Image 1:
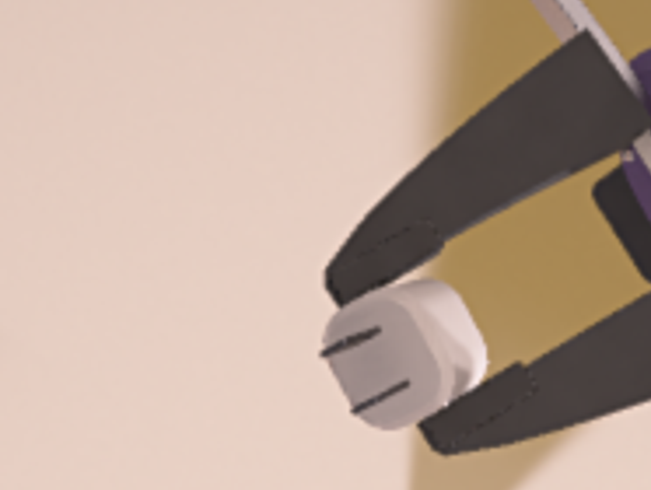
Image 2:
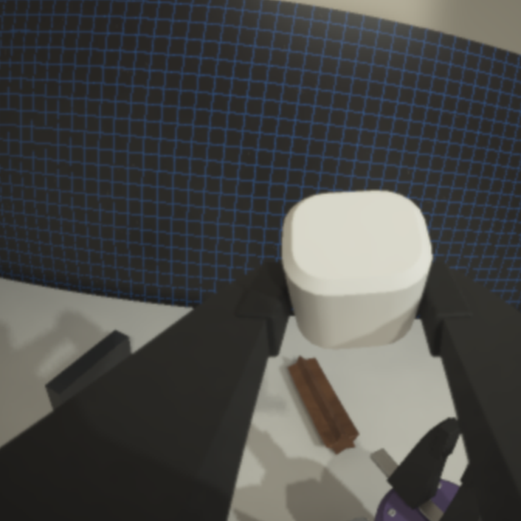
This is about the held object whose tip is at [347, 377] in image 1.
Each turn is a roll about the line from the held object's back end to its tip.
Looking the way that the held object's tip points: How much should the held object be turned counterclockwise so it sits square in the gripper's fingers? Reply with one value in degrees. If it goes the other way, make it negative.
-5
